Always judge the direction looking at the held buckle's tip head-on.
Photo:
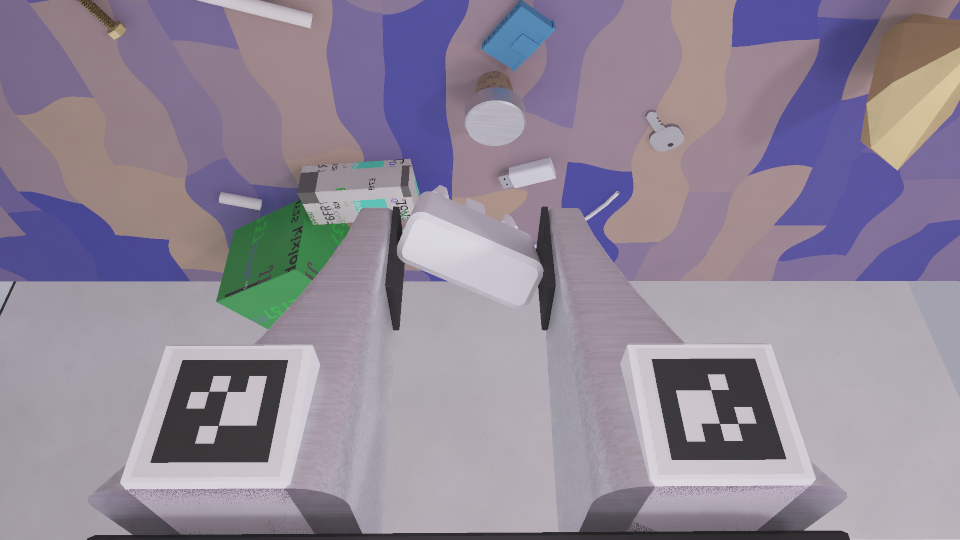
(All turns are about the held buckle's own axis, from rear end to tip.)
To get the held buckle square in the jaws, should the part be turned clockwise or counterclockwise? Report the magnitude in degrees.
24° clockwise
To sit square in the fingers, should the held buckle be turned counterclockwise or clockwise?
clockwise
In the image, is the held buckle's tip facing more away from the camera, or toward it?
away
